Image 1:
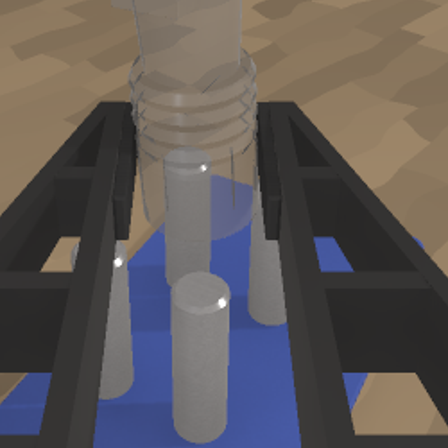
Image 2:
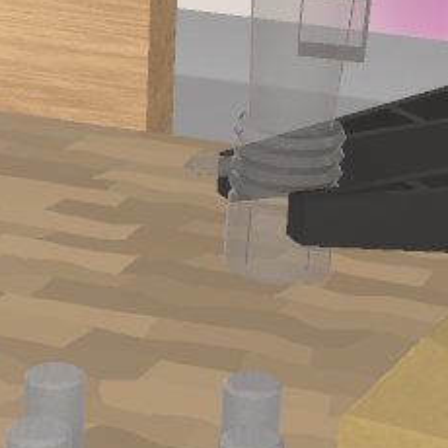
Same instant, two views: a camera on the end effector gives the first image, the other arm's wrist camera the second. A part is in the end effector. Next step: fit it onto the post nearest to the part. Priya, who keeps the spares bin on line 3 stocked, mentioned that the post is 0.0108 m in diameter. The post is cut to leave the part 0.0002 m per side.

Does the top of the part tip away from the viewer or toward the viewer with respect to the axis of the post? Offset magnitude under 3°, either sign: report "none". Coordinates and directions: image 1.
none
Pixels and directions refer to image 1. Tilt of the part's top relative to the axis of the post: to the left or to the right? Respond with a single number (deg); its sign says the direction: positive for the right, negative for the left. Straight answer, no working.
-3.2
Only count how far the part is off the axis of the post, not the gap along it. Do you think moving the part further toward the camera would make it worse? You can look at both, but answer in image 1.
Yes
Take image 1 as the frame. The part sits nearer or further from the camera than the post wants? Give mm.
Nearer, 3.5 mm.
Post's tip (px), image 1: (200, 289)
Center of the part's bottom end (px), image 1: (201, 204)
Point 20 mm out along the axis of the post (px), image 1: (200, 201)
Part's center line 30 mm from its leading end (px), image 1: (190, 42)
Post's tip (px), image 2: (252, 381)
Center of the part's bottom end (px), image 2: (276, 265)
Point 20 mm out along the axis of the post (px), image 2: (259, 278)
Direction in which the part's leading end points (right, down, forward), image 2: [-0.11, 0.92, 0.38]
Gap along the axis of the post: 22.0 mm
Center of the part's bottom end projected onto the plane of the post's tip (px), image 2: (269, 378)
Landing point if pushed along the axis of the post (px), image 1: (200, 302)
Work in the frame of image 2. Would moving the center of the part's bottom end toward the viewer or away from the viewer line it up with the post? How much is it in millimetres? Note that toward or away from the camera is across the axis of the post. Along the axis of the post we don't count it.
Toward, 1.8 mm
